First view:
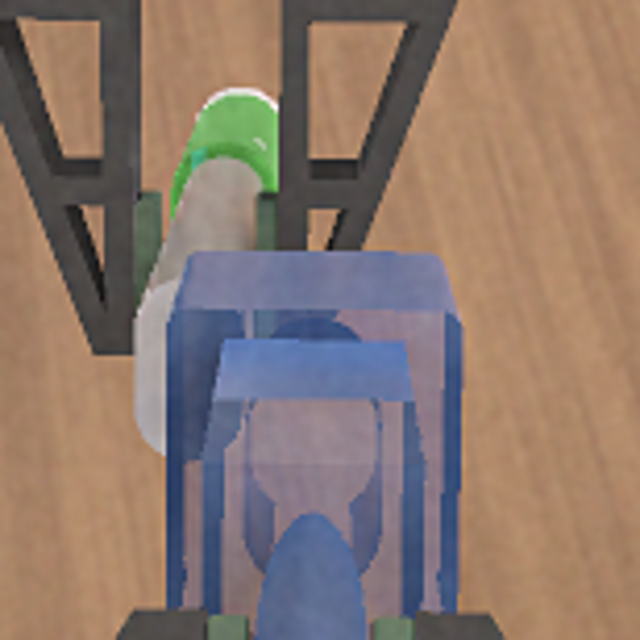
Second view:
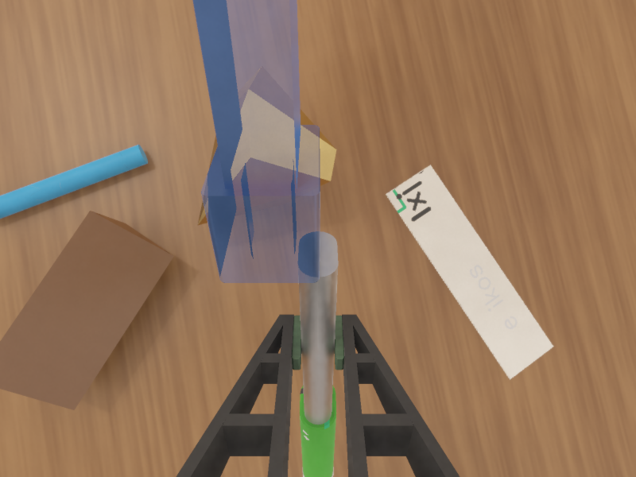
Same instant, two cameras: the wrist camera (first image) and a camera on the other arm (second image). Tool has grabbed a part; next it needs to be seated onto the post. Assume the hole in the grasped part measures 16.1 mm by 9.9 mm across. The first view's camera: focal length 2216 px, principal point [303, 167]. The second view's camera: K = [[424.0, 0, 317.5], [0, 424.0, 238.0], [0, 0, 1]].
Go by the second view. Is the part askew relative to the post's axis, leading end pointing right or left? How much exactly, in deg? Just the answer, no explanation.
0.0°

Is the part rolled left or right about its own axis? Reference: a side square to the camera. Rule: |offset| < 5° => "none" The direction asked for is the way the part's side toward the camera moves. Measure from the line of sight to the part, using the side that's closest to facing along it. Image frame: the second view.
Left

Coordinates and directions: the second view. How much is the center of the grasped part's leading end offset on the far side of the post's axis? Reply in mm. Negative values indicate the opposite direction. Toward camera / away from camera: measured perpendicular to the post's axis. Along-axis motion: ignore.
+4

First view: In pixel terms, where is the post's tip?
[189, 370]

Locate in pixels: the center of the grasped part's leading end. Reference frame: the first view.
[313, 417]

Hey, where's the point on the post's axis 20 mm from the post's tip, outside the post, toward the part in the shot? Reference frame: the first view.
[172, 438]

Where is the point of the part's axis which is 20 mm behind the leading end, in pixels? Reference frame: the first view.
[312, 491]

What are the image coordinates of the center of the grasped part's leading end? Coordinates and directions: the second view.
[274, 240]

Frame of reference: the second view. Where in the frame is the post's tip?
[317, 252]

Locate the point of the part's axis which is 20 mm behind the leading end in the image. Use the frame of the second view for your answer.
[267, 164]

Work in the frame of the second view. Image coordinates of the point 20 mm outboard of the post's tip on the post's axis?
[317, 175]

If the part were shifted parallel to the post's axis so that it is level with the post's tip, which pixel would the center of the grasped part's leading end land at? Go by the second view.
[274, 242]

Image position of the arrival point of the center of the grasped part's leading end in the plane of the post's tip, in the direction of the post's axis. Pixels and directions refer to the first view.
[313, 415]
